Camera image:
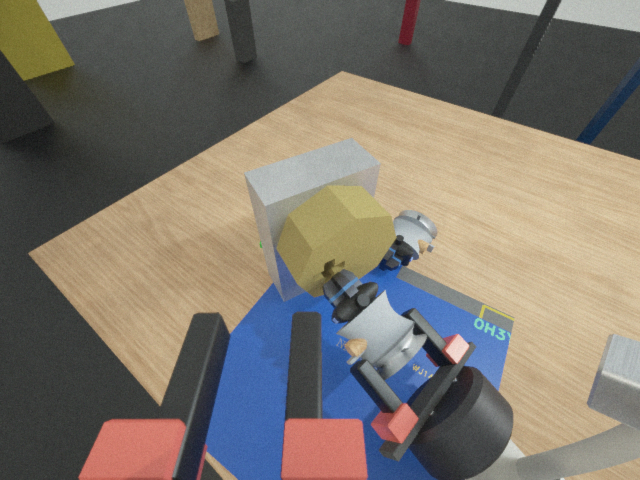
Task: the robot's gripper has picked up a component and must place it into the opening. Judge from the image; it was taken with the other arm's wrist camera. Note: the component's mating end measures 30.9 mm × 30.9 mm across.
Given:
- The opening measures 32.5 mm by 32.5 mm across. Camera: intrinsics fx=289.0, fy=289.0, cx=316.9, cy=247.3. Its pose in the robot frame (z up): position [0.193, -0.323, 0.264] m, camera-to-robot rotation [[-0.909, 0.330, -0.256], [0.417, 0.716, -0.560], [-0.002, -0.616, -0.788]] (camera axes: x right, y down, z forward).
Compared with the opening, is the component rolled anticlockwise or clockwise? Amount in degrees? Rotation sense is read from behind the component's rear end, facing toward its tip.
anticlockwise, 3.3°
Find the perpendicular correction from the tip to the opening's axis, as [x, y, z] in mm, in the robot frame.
[-0.3, 0.0, 0.4]
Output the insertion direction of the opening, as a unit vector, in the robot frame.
[0.08, -1.00, 0.00]
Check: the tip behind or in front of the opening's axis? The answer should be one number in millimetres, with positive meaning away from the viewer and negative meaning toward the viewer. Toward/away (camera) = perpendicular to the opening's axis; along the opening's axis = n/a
0.3
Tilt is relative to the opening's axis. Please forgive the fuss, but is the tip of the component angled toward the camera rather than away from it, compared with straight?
Yes
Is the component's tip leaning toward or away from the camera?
It's leaning toward the camera.
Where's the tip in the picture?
[332, 277]
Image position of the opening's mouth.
[329, 271]
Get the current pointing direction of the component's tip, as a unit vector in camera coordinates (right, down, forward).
[-0.64, -0.74, 0.19]
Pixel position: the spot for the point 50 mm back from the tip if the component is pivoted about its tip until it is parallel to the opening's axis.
[365, 325]
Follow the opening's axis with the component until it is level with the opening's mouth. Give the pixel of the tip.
[328, 272]
